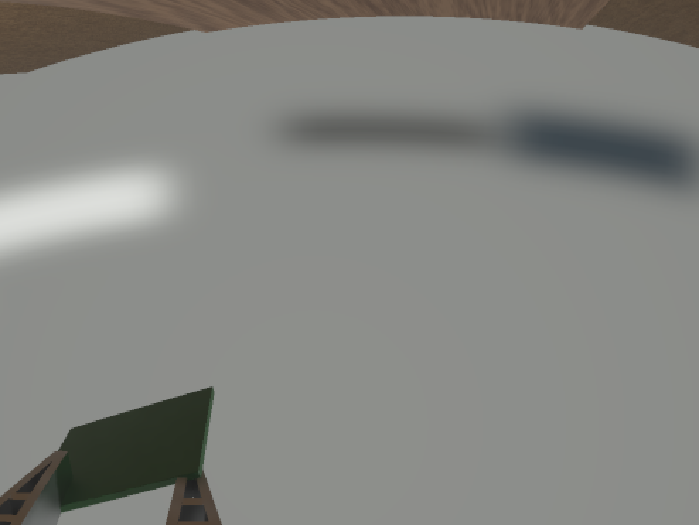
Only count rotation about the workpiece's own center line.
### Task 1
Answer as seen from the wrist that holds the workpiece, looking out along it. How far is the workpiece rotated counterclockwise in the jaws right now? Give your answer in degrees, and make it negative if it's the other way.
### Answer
17.7
